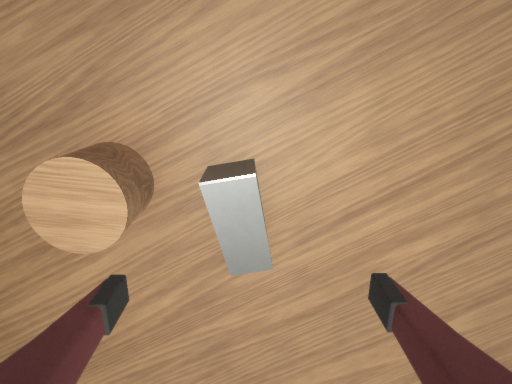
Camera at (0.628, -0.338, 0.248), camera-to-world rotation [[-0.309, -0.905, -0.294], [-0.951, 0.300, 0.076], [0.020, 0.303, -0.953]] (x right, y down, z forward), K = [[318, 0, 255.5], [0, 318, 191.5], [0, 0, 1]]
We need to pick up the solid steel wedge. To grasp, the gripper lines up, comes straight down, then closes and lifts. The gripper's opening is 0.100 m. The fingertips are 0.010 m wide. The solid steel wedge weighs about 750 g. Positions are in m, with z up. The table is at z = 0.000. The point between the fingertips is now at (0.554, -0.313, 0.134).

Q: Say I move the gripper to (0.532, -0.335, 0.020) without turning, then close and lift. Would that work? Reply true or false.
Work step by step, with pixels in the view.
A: Open fingertips: (220, 216) and (349, 215)
Their height above the table: 0.020 m
Way in: a finger hits the solid steel wedge at (210, 216).
Answer: false
